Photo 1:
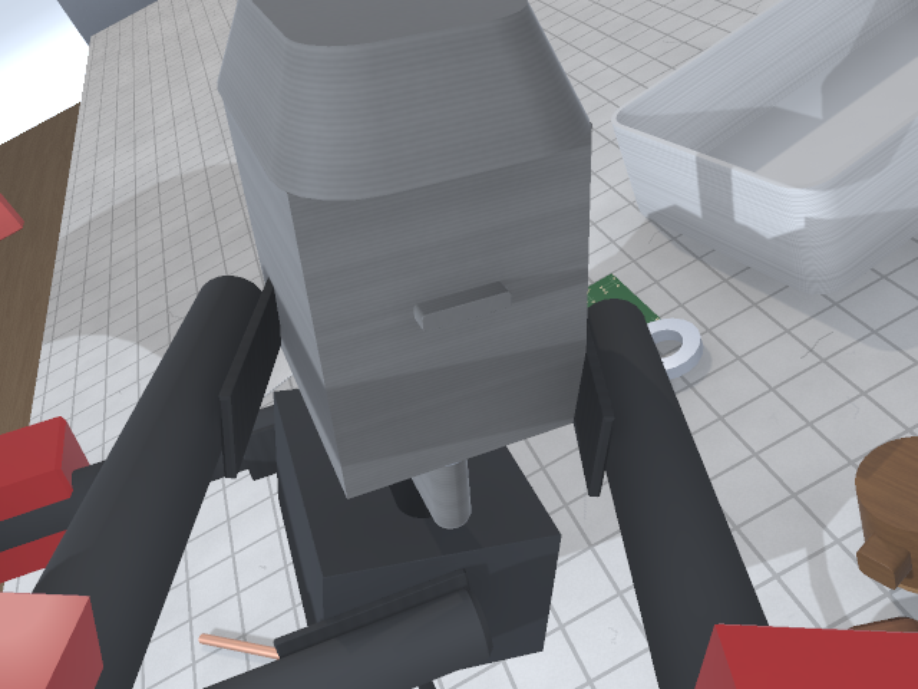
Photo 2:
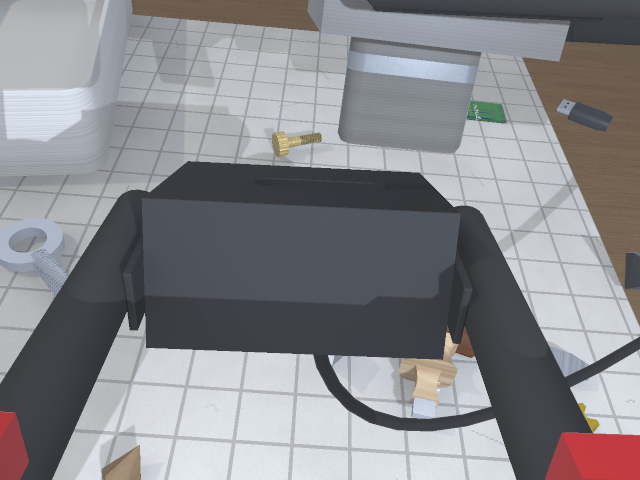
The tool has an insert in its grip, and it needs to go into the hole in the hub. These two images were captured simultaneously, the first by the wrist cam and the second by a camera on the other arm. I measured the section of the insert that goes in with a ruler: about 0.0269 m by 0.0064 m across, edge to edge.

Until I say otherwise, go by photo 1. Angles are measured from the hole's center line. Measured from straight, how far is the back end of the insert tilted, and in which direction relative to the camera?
7°, toward the camera
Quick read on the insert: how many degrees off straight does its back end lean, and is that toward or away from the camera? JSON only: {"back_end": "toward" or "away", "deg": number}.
{"back_end": "toward", "deg": 7}
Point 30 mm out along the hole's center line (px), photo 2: (330, 40)
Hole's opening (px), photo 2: (322, 184)
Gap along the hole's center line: 0.0096 m
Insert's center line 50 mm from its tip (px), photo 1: (401, 227)
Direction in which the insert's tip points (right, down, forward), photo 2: [-0.12, 0.90, 0.43]
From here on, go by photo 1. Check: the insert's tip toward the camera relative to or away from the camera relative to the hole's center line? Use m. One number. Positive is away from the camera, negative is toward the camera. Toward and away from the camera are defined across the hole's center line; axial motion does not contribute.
-0.0151
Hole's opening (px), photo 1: (407, 468)
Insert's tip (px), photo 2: (398, 144)
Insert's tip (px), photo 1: (430, 478)
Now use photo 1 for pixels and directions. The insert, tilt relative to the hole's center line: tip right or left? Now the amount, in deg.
Right, 7°
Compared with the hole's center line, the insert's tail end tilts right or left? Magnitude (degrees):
Left, 7°
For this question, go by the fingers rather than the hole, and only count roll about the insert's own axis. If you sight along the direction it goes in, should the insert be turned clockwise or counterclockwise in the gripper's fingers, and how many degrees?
Clockwise, 23 degrees
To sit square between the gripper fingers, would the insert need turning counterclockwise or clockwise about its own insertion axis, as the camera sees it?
Clockwise
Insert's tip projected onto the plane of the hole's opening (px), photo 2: (394, 188)
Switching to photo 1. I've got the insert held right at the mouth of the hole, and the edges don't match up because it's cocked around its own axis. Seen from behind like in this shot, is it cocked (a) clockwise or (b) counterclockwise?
b
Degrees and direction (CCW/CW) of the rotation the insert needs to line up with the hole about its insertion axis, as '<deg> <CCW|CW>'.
4 CW
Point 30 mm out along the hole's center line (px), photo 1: (413, 335)
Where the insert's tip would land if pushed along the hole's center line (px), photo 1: (428, 520)
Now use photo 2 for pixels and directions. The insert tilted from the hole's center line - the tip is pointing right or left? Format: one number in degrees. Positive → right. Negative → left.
-5
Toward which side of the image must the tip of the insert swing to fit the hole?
Right
